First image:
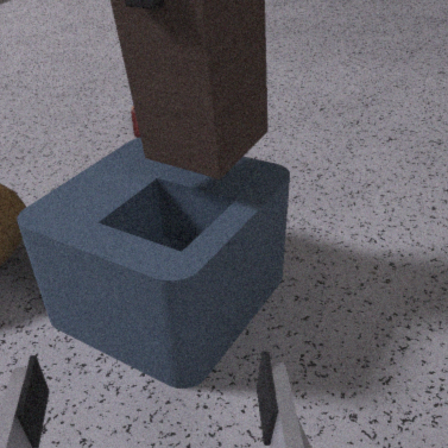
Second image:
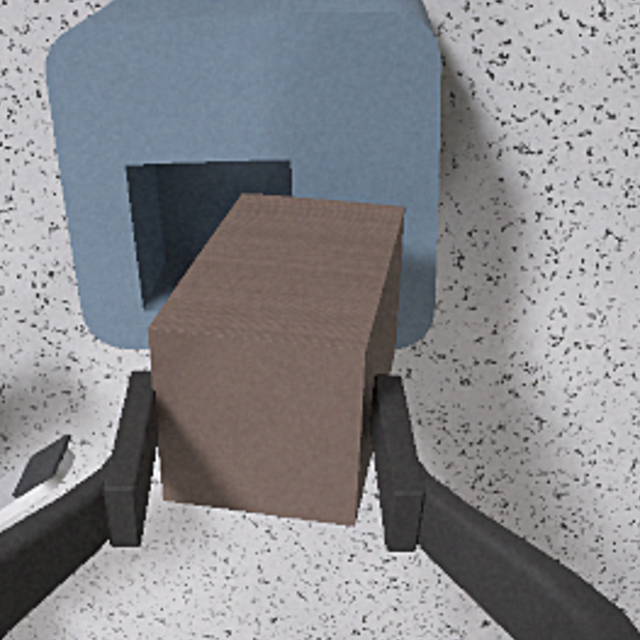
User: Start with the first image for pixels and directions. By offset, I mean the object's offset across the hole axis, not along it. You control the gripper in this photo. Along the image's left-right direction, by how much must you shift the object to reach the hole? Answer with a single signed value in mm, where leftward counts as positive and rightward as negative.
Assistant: +16.0 mm
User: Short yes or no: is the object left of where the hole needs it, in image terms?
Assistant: No
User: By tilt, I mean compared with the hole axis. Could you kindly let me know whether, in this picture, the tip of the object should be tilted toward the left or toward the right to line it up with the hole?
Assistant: The tip should be tilted toward the left.
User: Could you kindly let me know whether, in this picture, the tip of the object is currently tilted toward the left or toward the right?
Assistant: The tip is tilted toward the right.
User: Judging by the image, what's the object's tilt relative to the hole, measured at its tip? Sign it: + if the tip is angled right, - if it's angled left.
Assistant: 4°
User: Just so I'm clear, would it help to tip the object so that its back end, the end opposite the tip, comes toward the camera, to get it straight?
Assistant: No
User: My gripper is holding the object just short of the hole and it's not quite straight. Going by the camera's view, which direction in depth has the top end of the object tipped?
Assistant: Toward the camera
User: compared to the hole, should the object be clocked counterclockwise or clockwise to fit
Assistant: counterclockwise
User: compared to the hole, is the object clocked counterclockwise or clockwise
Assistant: clockwise
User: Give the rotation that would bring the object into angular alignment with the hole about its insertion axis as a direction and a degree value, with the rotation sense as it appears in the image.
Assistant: anticlockwise 2 deg
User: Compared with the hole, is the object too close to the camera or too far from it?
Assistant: Too far
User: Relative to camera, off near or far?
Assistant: Far
